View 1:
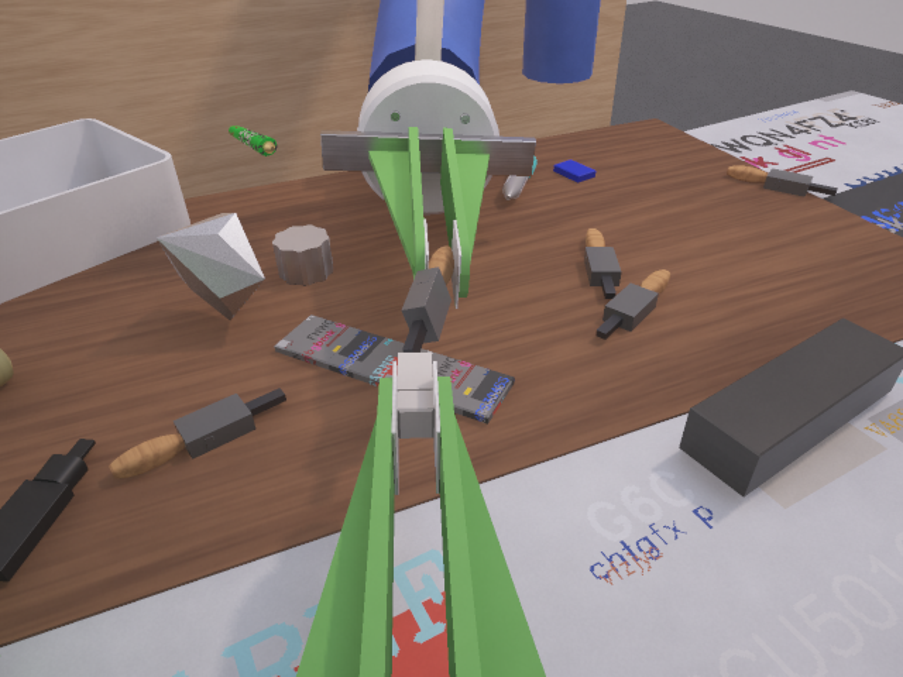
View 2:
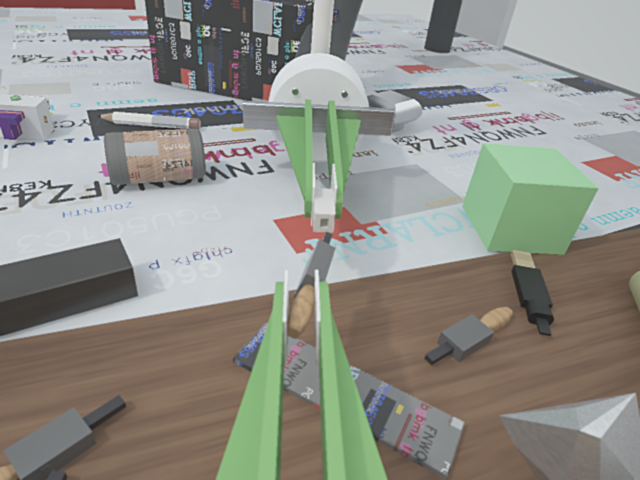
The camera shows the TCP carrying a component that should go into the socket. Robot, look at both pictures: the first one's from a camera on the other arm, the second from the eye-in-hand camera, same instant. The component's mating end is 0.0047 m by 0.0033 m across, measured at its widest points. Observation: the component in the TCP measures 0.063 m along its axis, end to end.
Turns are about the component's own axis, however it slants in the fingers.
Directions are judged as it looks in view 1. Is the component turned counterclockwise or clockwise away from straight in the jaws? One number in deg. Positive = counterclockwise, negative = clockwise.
+22
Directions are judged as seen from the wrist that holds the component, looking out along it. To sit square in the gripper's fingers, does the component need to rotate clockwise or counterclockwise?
Counterclockwise
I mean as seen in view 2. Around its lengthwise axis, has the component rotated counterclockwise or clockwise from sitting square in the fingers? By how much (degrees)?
22 deg clockwise
